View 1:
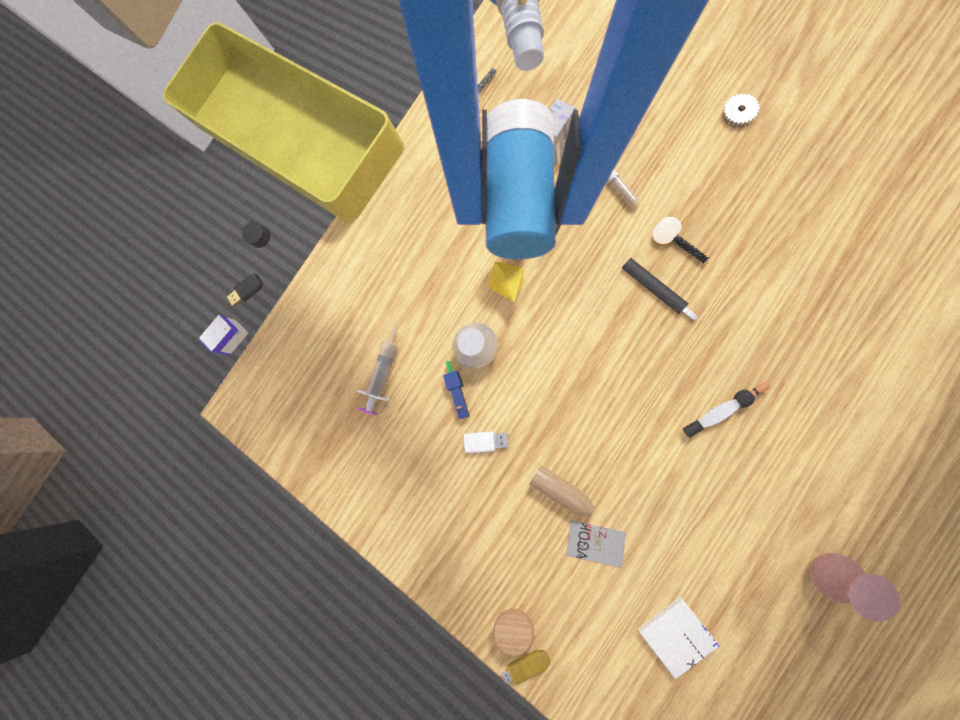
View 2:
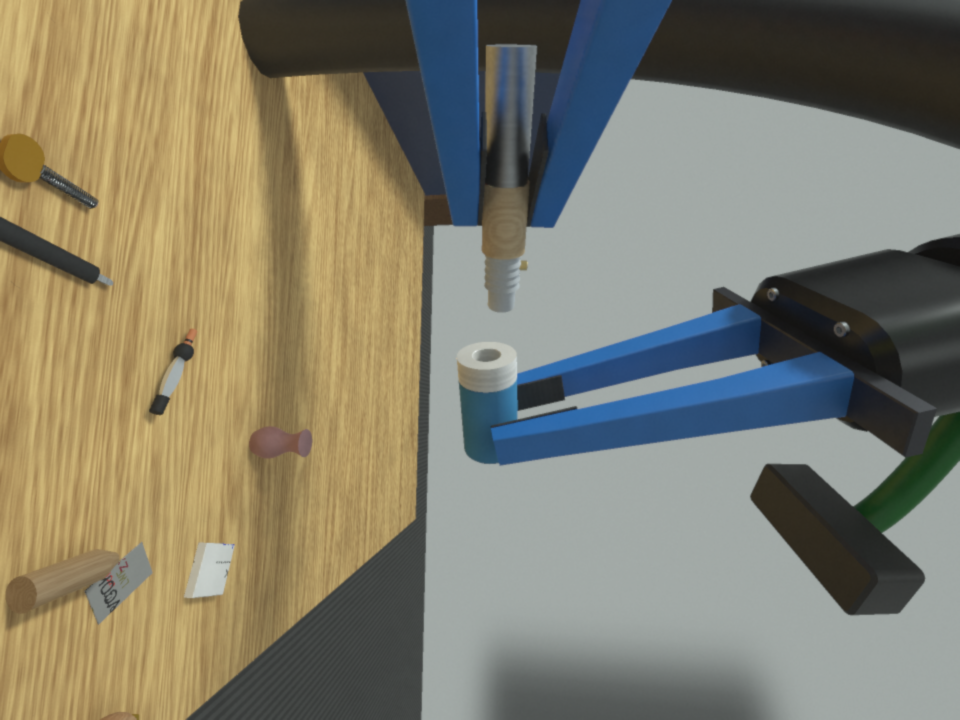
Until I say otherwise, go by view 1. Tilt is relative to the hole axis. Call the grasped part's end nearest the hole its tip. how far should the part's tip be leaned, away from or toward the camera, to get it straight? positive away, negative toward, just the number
-3°
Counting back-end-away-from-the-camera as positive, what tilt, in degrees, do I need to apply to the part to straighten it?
3 degrees
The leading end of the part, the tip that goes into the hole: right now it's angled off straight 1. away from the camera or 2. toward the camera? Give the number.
1
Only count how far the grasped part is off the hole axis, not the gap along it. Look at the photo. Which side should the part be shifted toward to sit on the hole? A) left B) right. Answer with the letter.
A
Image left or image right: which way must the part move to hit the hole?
Image left
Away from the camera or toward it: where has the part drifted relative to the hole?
Toward it
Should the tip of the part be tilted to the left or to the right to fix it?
The tip should be tilted to the left.
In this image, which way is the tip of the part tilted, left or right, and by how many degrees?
Right, 9 degrees
